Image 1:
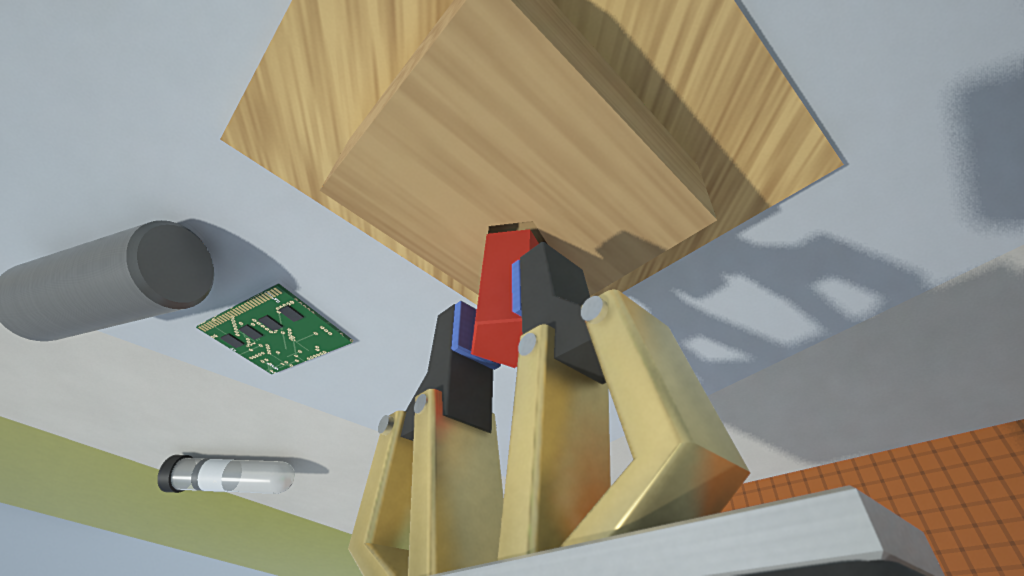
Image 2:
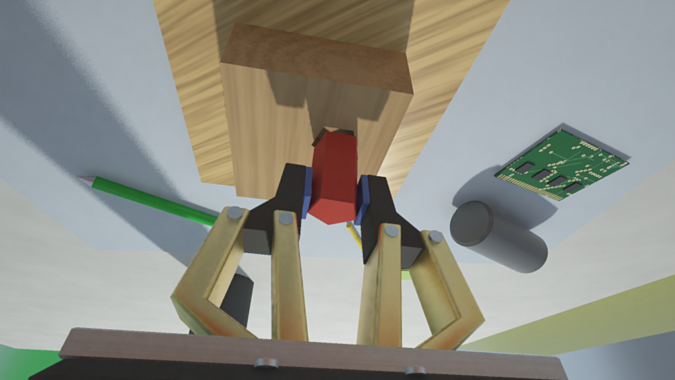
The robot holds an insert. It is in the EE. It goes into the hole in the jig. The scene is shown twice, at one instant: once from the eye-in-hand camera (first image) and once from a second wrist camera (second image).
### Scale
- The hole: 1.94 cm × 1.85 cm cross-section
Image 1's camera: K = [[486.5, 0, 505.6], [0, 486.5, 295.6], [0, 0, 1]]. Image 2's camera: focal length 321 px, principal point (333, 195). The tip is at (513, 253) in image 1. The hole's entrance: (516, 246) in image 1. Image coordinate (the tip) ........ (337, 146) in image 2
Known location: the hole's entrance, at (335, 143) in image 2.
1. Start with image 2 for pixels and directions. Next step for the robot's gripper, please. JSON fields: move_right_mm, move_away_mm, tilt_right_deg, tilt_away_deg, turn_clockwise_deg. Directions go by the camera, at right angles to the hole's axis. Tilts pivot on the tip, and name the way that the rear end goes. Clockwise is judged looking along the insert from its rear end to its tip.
{"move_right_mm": -1.1, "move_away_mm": -0.2, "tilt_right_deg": 2, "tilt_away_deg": 0, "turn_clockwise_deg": -1}
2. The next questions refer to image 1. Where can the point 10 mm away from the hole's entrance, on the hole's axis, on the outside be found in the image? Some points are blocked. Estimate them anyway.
(514, 271)
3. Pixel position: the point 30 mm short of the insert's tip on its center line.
(508, 336)
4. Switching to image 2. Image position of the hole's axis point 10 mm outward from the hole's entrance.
(334, 161)
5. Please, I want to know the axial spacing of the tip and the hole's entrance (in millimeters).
2 mm
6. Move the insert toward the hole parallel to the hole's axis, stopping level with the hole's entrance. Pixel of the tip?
(337, 143)
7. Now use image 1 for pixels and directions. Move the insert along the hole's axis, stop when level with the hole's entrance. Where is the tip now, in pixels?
(513, 248)
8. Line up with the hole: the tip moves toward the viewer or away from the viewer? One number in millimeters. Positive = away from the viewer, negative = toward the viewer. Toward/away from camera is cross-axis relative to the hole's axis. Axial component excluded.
-1
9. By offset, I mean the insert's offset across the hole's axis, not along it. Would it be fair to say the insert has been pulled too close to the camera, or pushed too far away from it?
pushed
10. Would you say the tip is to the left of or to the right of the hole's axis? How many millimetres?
Left, 1 mm
